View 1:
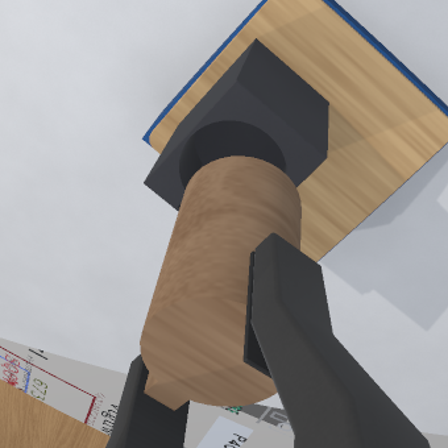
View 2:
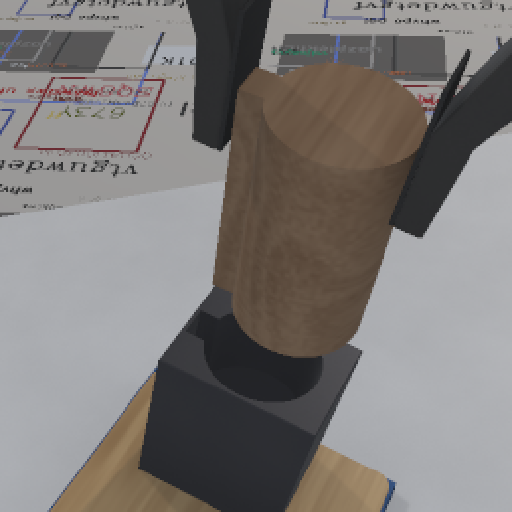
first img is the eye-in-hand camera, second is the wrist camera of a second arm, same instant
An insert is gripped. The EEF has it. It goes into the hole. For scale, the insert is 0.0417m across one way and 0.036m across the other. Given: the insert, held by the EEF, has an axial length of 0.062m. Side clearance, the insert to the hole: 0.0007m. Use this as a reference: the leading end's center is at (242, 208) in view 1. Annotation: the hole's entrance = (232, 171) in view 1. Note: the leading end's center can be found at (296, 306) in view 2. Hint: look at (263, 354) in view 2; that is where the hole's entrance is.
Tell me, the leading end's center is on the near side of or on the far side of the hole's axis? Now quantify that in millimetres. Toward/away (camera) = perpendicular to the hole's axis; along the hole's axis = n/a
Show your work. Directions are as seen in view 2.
View 2: leading end at (296, 306), hole at (263, 354)
View 1: leading end at (242, 208), hole at (232, 171)
Let g be the gap along the axis, d the offset away from view 2's camera, and s the offset to the right in view 2
s ≈ 4.6 mm
In view 2 it looks 15.4 mm out along the axis: 0.69 g + 0.72 d - 0.01 s = 15.4
In view 1 it looks 6.3 mm across the axis (right is positive): -0.98 d + 0.22 s = 6.3
Solving: g = 28.0 mm, d = -5.4 mm
=> Near side, 5.4 mm

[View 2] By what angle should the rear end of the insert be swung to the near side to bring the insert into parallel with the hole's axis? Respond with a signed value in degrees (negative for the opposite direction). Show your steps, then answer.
If it were straight, the insert would be seen about 47° from end-on
It's seen about 43° from end-on
Its rear end leans 47 - 43 = 4° to the near side, so its leading end points to the far side
=> -4

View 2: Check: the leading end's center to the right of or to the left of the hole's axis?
Right

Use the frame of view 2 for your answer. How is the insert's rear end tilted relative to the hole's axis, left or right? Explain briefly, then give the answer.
Leading end at (296, 306)
50 mm back along its center line: (333, 159)
If it were straight, that would be at (349, 153)
The difference has a component of 13.4 px left
At about 4.36 px/mm, that's 13.4 / 4.36 = 3.1 mm
Its rear end leans asin(3.1 / 50) = 4° that way, so its leading end points right
=> Left
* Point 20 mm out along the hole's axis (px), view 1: (223, 198)
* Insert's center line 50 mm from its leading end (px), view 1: (223, 320)
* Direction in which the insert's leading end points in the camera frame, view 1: [0.05, -0.45, 0.89]
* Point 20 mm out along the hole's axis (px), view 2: (278, 308)
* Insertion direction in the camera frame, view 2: [-0.14, 0.59, 0.80]
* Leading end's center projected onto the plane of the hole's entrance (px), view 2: (273, 371)
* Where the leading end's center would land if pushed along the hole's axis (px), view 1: (252, 169)

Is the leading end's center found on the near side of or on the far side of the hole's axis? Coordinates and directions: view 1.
Near side

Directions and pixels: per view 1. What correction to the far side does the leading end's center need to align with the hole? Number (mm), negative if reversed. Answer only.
3.1

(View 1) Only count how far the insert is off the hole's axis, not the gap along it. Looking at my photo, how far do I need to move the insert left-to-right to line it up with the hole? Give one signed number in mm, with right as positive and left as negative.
-6.4 mm

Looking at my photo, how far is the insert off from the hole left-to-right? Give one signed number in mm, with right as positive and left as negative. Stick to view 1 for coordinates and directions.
+6.4 mm
